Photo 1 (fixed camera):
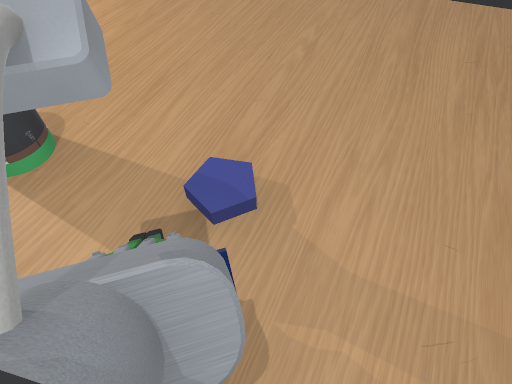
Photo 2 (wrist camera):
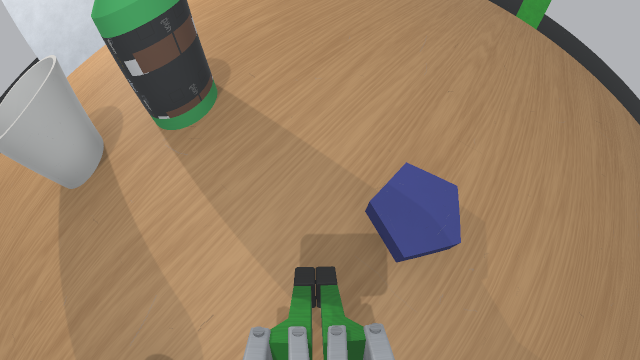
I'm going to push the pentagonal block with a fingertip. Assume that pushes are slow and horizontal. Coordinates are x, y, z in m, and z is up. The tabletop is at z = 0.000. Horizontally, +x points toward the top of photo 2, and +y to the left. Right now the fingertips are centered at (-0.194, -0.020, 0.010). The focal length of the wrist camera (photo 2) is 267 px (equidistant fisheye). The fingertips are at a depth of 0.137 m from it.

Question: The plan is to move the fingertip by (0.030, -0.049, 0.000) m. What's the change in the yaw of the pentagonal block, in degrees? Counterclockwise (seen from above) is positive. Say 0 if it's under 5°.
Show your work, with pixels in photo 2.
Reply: The push goes from (315, 279) to (398, 225).
In photo 2, it goes mostly right.
The center of mass is at (417, 213).
The push's line passes through the center of mass.
Pushing right, through the center of mass, slides it with almost no turn.
Answer: 0

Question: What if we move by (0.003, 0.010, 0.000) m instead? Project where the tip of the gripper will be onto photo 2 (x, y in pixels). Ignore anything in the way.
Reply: (296, 273)
